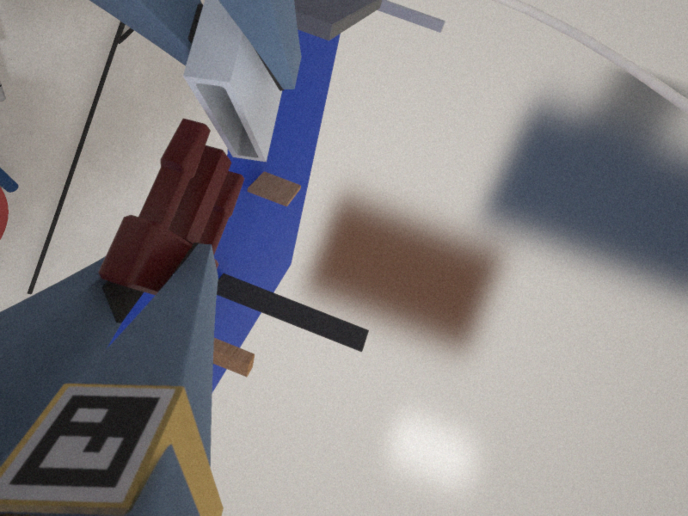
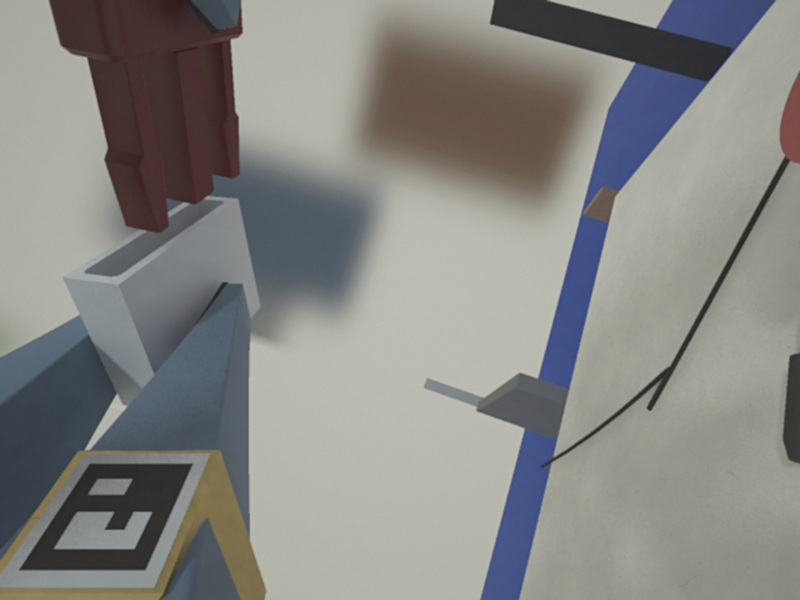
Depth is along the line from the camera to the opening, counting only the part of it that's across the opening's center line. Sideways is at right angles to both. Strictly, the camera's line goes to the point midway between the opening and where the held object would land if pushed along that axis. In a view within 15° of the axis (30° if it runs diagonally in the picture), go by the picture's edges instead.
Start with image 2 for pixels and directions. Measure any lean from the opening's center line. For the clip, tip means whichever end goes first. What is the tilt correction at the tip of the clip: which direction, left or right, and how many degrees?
Right, 6°
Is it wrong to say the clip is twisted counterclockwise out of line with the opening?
No
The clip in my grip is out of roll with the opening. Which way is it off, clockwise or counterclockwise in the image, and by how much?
Counterclockwise, by 3°.
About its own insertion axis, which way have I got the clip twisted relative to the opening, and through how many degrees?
Counterclockwise, through 3 degrees.
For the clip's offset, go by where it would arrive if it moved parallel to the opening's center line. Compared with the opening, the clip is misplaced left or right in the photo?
Right
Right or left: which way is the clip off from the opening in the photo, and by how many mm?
Right, 6.7 mm
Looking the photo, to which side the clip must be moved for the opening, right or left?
Left
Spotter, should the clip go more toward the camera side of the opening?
Yes
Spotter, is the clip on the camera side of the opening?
No
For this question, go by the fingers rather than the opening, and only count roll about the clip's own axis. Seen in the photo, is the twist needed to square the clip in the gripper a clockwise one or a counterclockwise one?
It's a clockwise twist.
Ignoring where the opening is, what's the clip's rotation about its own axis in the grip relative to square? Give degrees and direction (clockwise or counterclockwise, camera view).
3° counterclockwise
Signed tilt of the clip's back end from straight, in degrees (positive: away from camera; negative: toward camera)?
-5°
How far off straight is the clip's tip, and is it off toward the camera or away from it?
5°, away from the camera
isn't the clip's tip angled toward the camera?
no
